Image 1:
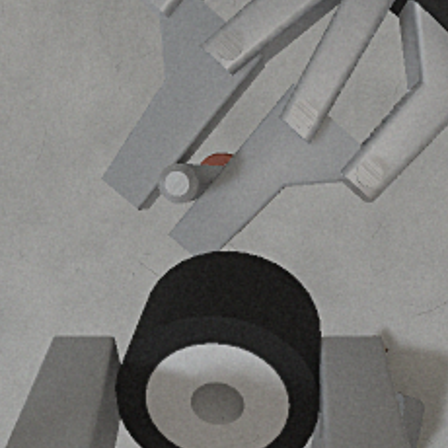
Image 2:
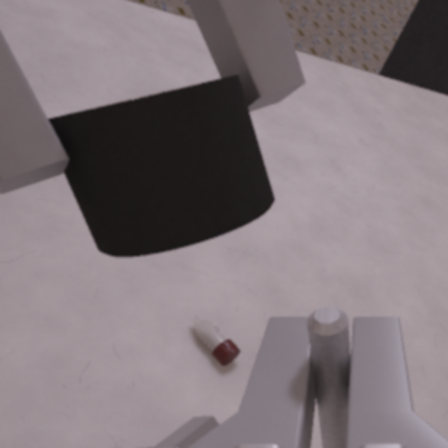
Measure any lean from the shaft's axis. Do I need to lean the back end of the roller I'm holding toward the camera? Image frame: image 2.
Yes.
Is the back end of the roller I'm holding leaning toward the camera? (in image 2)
No.
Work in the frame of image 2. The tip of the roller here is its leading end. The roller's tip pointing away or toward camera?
toward
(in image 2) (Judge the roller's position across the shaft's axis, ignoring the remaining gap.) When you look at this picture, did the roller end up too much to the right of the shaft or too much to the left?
left
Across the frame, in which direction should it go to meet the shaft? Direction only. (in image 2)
right
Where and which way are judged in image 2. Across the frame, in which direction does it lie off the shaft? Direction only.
left
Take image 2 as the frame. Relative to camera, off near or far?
Far
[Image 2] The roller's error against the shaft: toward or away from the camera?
Away
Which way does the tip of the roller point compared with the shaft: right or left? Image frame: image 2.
Right
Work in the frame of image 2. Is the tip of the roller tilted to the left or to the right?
The tip is tilted to the right.
